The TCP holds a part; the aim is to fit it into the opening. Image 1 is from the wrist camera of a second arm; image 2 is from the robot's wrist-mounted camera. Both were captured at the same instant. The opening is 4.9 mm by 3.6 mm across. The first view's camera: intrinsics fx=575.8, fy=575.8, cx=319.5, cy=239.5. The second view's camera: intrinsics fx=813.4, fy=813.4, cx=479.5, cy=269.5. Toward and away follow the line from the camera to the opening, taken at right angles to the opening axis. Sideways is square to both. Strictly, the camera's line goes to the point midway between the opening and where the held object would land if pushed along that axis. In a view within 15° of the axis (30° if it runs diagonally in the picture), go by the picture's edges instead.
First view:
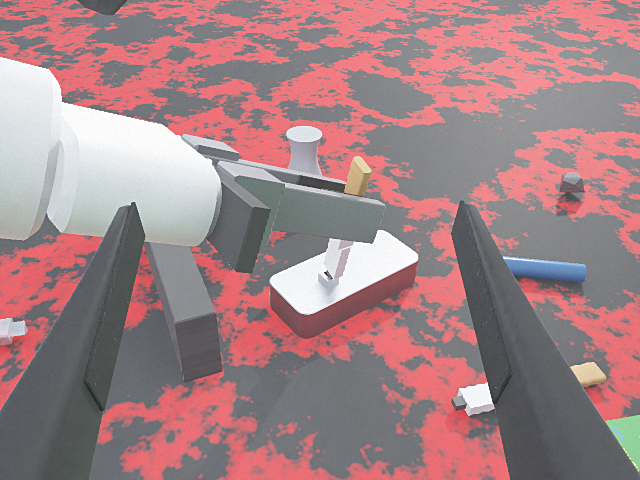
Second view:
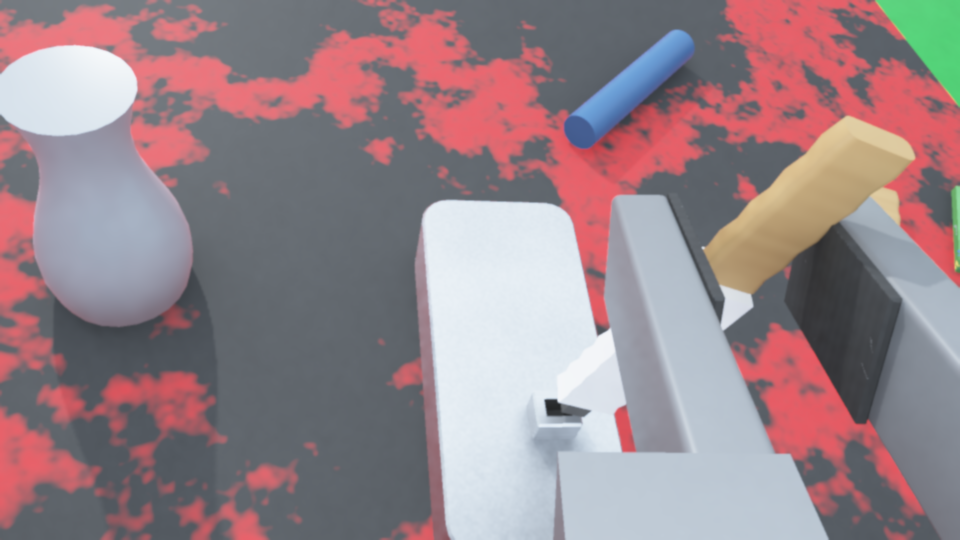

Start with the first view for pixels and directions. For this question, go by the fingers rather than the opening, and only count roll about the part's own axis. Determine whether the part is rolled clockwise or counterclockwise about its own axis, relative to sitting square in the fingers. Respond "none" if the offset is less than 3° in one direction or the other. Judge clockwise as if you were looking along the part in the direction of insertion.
none

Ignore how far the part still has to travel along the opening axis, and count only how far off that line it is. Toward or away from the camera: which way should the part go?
Away from the camera

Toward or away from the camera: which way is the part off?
Toward the camera

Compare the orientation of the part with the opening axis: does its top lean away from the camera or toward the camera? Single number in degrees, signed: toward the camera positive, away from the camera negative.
12

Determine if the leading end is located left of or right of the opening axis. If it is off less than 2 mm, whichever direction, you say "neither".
neither

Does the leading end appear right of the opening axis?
yes

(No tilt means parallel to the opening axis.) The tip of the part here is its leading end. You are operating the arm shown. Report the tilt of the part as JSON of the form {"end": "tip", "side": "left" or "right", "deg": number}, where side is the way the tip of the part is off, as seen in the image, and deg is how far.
{"end": "tip", "side": "left", "deg": 8}
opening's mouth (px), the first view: (328, 273)
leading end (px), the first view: (331, 275)
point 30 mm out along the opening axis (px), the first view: (331, 225)
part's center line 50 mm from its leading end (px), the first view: (350, 206)
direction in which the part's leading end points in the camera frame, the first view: [-0.15, 0.65, 0.74]
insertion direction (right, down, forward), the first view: [-0.03, 0.80, 0.60]
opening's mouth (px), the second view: (558, 407)
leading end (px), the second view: (571, 406)
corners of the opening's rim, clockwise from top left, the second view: (543, 398), (569, 398), (572, 416), (546, 416)
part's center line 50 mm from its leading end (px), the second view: (746, 254)
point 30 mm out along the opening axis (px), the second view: (604, 319)
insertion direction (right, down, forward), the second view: [-0.16, 0.59, 0.79]
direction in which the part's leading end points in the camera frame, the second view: [-0.40, 0.55, 0.74]
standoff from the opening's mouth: 0.7 mm
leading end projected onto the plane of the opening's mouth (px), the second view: (570, 408)
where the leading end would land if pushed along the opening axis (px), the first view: (331, 276)
